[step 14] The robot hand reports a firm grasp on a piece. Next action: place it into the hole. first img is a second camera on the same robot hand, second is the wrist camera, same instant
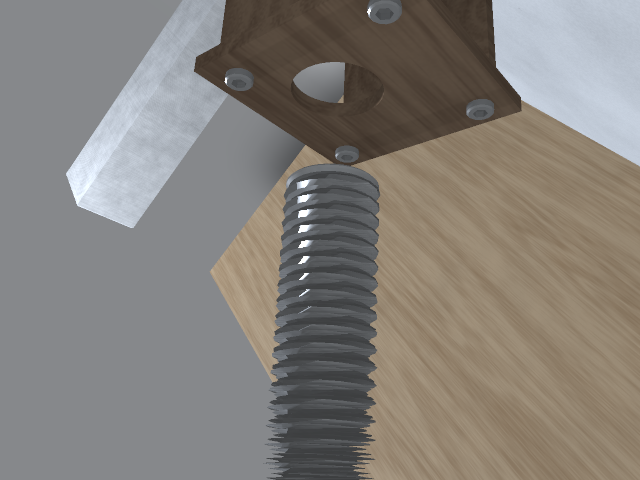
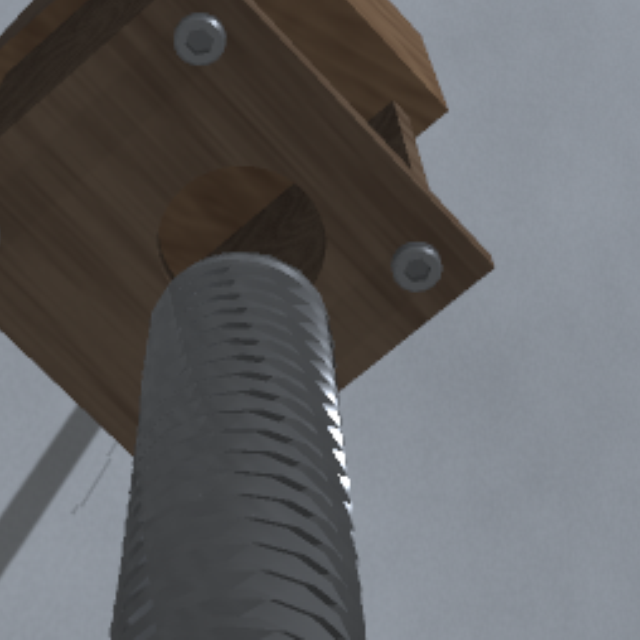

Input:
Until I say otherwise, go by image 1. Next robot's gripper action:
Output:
It's lined up and straight, so guide it straight in.

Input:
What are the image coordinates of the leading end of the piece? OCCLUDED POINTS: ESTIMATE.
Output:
[332, 184]

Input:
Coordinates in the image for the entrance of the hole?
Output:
[337, 91]

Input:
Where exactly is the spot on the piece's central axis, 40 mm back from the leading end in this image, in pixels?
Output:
[320, 436]

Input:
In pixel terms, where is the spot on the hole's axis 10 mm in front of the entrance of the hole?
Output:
[334, 141]

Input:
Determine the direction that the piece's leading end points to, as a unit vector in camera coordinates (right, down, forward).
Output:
[0.05, -0.93, 0.36]

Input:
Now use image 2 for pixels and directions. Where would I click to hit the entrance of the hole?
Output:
[241, 244]

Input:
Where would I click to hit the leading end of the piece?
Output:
[240, 331]

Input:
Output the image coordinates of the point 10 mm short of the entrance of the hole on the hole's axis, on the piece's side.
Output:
[241, 290]

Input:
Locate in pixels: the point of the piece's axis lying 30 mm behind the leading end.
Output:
[238, 538]

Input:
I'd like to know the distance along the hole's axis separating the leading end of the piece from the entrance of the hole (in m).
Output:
0.0182 m

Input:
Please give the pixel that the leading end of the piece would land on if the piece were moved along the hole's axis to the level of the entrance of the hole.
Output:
[241, 244]

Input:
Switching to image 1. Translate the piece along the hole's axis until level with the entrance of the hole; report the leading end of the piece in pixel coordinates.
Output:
[337, 91]
